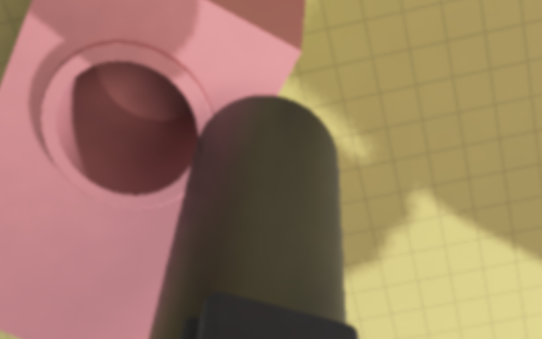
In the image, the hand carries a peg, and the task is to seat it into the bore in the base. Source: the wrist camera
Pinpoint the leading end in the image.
[266, 165]
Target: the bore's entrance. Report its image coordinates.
[127, 130]
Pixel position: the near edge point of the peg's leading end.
[287, 98]
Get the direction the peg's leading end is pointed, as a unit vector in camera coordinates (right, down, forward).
[-0.01, -0.57, 0.82]
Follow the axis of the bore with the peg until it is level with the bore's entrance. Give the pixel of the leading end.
[271, 122]
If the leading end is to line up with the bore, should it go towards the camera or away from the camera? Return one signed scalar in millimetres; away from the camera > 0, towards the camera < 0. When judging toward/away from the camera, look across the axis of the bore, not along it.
11
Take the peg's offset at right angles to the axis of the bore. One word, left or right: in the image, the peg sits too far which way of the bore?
right
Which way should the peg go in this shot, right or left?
It should go left.
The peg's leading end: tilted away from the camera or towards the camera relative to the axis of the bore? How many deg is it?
away, 1.5°
